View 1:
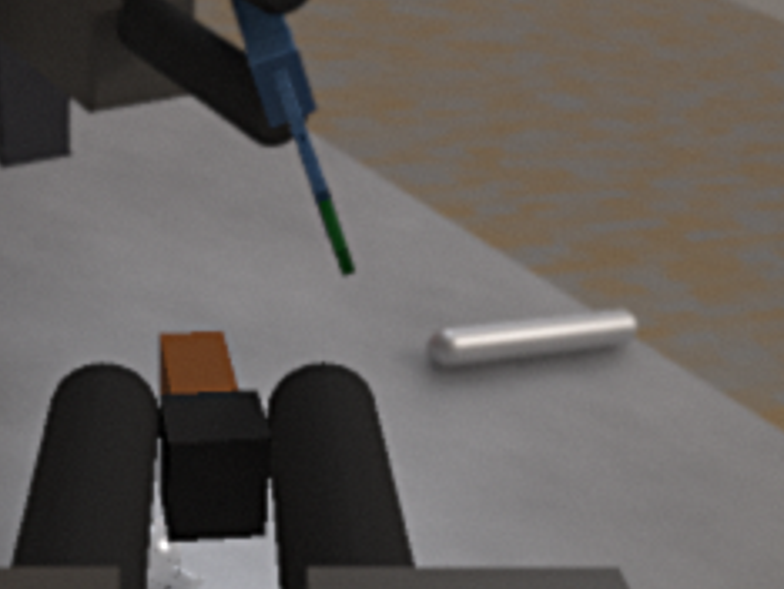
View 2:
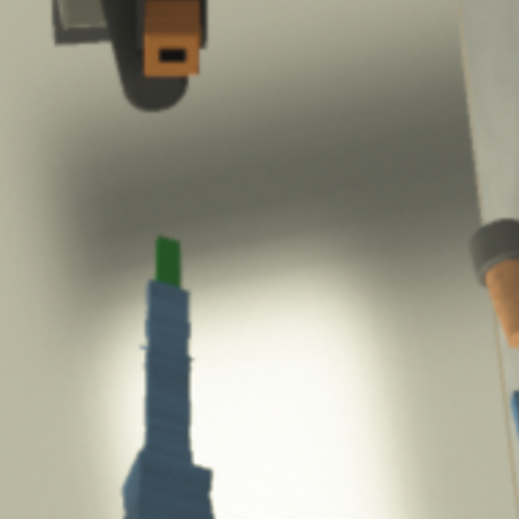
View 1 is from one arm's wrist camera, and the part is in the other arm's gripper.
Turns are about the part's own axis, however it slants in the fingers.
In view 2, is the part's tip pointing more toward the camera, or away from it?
away
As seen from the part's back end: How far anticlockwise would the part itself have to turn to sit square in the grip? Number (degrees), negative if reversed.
20
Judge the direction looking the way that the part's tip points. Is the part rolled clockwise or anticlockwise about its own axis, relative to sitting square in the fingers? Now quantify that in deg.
20° clockwise
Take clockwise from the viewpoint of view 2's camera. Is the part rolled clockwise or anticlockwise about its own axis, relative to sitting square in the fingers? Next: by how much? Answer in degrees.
20° clockwise
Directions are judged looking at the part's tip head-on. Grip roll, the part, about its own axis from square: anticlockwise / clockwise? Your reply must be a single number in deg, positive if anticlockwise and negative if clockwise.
20
